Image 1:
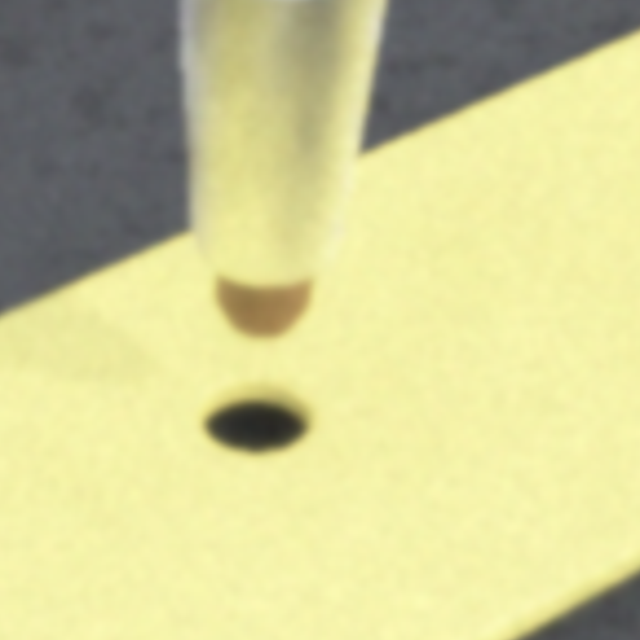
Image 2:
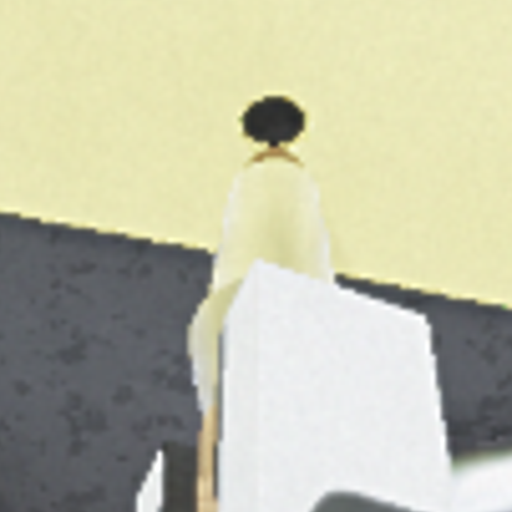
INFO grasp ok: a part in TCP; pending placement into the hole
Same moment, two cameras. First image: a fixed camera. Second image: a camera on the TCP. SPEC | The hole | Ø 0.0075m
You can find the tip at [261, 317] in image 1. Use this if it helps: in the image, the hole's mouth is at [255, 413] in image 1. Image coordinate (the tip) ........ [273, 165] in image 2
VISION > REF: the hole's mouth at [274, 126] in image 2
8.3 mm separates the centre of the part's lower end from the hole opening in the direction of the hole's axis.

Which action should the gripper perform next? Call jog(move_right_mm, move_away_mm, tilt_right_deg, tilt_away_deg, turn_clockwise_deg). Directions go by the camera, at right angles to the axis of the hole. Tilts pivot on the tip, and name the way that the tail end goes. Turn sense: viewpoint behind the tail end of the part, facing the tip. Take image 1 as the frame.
jog(0.0, 0.0, 0, 0, 0)
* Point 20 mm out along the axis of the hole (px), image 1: [270, 177]
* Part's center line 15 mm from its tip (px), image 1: [273, 135]
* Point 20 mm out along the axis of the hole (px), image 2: [273, 224]
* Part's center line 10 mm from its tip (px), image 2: [273, 215]
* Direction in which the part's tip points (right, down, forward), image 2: [0.01, -0.61, 0.79]
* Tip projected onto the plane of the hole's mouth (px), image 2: [274, 126]
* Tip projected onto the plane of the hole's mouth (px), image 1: [255, 413]
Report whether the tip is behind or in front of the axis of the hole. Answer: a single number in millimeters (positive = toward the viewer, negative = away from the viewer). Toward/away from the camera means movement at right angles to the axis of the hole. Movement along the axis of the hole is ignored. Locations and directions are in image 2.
0.0
